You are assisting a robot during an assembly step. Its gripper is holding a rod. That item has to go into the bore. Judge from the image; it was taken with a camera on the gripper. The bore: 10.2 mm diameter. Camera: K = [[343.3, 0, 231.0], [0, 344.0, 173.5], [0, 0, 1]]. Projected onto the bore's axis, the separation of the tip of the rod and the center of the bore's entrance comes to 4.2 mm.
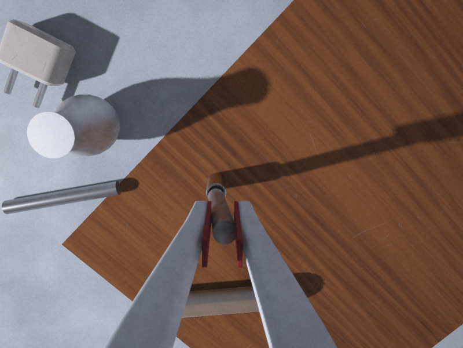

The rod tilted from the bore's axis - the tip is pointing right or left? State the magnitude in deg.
left, 3 degrees
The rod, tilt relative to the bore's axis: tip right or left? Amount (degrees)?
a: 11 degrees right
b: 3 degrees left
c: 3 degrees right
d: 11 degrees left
b
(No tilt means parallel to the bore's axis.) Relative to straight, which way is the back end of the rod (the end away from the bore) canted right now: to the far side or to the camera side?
Camera side
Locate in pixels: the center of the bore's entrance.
[216, 193]
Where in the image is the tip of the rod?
[215, 196]
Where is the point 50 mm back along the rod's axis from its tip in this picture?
[220, 214]
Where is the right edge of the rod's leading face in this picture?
[223, 196]
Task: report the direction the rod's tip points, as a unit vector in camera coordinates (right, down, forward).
[-0.09, -0.11, 0.99]
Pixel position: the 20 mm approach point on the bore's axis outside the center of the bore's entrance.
[215, 203]
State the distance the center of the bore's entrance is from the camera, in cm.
21.9 cm
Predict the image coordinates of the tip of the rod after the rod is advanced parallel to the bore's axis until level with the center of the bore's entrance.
[216, 194]
